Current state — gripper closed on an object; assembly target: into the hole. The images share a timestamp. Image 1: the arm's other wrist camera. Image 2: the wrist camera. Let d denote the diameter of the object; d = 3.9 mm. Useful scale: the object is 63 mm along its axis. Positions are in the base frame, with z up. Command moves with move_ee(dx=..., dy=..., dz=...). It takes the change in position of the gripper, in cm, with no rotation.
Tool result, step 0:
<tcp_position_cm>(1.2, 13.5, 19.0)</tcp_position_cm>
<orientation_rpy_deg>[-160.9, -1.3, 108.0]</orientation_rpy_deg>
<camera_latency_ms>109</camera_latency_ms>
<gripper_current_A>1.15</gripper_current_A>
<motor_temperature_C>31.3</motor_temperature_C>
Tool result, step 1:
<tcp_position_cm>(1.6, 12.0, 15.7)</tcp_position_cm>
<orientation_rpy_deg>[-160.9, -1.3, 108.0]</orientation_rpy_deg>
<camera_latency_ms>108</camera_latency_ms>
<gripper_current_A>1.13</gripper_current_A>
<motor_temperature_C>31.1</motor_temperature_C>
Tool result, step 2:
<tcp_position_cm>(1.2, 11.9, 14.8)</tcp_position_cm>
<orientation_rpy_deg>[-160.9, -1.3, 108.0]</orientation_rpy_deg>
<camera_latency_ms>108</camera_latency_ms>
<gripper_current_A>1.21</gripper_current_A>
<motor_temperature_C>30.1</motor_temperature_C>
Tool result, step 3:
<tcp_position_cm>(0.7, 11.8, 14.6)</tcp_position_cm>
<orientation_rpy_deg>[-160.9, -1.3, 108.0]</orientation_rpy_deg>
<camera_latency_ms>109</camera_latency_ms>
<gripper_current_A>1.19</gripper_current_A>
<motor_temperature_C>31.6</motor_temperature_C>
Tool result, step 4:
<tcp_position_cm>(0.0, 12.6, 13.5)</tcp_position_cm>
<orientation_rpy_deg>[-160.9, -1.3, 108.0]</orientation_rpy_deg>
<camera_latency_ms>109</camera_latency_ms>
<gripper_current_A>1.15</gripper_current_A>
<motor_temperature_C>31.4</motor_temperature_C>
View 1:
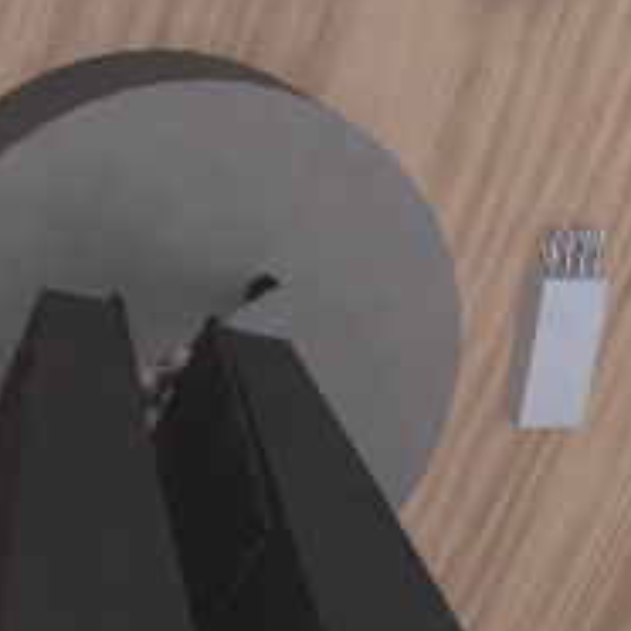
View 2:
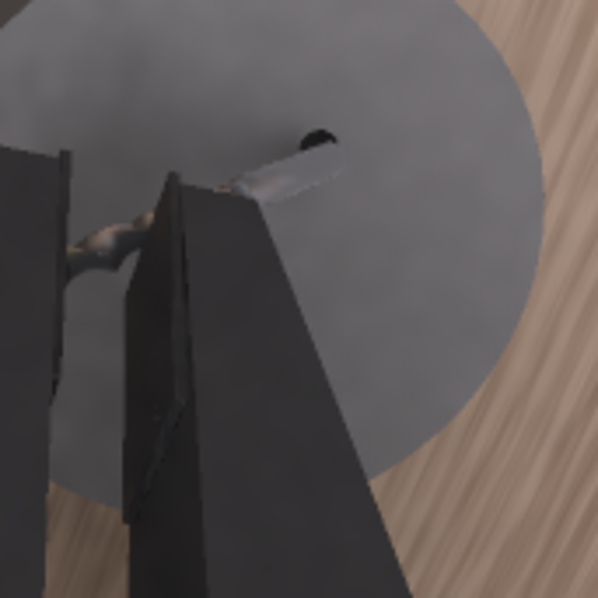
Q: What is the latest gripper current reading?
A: 1.15 A
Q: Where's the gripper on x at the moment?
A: 0.0
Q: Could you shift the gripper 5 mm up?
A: move_ee(dx=0.0, dy=0.0, dz=0.5)
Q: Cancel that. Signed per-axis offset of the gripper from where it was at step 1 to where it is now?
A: (-1.6, 0.6, -2.2)
